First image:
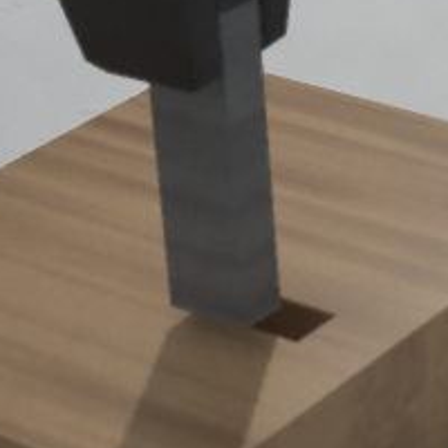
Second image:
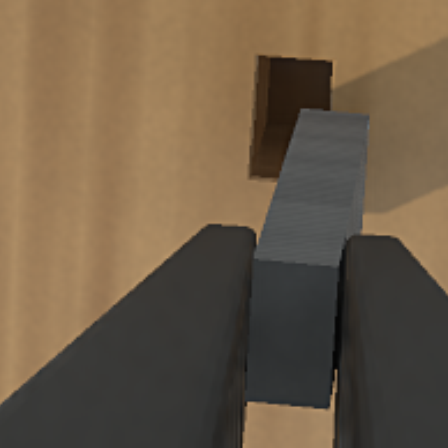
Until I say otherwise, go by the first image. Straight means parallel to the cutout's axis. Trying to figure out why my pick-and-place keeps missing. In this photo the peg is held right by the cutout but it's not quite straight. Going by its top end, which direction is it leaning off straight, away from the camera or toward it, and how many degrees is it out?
Away from the camera, 2.8°
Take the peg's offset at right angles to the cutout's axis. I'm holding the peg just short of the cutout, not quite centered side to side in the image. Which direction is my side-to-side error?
Leftward.
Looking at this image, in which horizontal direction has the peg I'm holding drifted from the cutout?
To the left.
